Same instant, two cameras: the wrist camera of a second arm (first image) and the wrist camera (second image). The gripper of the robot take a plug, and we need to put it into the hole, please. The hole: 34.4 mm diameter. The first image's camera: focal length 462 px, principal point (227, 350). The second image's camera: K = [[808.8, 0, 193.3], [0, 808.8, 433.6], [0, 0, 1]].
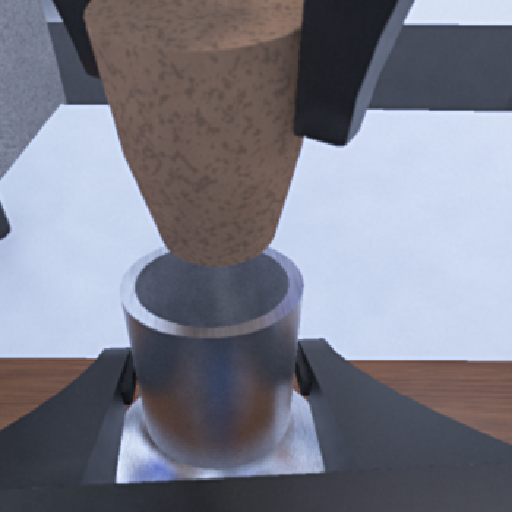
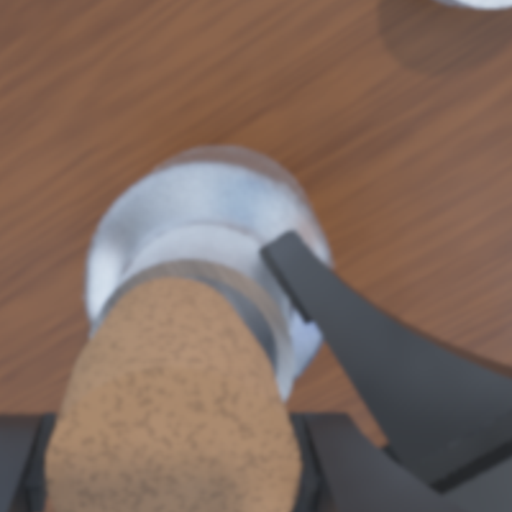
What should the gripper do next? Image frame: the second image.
Swing the plug's rear end 8.3° to the left and 9.0° toward the viewer, pivoting on its leading end. Move the plug 4.2 mm to the right and 5.8 mm away from the viewer. Then slide it straight in.
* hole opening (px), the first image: (211, 280)
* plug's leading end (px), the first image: (218, 227)
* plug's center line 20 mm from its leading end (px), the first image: (212, 139)
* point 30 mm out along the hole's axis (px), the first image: (205, 138)
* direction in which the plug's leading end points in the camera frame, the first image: [0.04, 0.60, 0.80]
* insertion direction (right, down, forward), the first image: [0.02, 0.76, 0.65]
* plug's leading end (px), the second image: (173, 342)
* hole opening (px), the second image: (190, 363)
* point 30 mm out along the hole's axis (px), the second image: (175, 419)
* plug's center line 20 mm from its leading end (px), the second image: (173, 400)
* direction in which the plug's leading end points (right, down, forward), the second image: [-0.02, -0.56, 0.83]
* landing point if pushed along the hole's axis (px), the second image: (178, 329)
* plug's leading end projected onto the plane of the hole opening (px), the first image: (219, 264)
